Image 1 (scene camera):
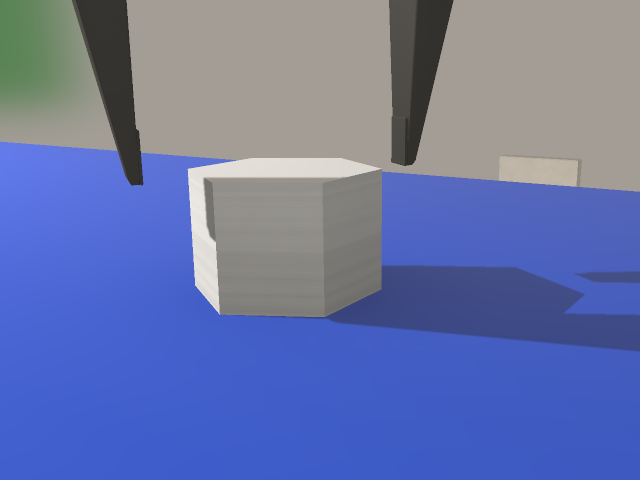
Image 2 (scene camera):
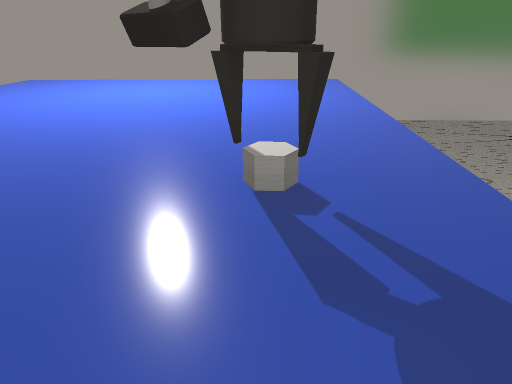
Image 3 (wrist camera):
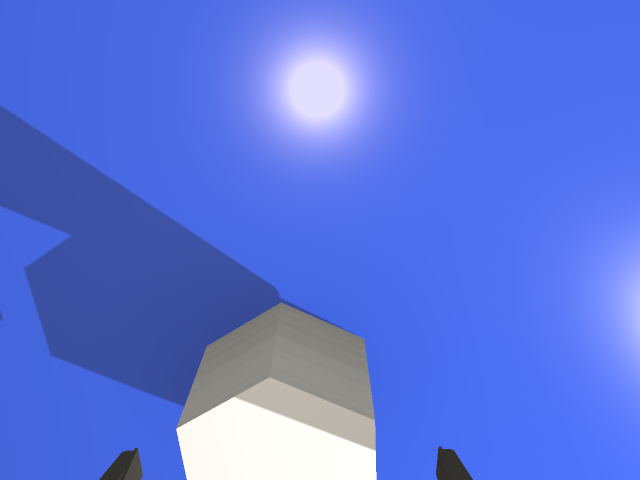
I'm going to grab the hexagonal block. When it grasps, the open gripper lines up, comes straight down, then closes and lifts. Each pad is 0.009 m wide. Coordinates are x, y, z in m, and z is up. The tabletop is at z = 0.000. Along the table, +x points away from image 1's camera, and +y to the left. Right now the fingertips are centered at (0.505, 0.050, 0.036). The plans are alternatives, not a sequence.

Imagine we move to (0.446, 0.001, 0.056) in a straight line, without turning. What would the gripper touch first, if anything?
Nothing

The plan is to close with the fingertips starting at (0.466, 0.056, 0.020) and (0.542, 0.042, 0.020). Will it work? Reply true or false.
true

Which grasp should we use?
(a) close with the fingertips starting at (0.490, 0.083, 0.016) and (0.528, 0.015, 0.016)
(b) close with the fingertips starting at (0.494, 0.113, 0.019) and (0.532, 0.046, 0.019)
(a)

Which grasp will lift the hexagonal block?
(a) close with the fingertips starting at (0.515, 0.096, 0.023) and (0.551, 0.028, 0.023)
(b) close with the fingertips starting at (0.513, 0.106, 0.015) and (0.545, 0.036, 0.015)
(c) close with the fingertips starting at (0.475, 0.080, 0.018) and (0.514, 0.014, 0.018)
(c)

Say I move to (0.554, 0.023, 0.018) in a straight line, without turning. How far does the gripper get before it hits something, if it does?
About 0.022 m

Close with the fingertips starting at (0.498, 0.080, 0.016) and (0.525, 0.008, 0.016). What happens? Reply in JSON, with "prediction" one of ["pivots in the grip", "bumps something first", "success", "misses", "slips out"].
{"prediction": "success"}

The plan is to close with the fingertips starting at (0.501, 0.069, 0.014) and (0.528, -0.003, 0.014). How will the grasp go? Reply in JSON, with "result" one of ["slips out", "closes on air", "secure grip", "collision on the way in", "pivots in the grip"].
{"result": "collision on the way in"}

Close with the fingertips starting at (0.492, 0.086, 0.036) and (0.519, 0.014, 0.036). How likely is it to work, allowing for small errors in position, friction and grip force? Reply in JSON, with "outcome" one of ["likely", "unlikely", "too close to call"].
{"outcome": "too close to call"}

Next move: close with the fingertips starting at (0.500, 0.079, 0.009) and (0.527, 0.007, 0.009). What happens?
It's held firmly, and lifts cleanly.

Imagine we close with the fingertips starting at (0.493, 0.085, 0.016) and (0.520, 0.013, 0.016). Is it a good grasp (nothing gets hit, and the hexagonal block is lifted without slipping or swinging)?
Yes.

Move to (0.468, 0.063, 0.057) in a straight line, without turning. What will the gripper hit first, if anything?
Nothing
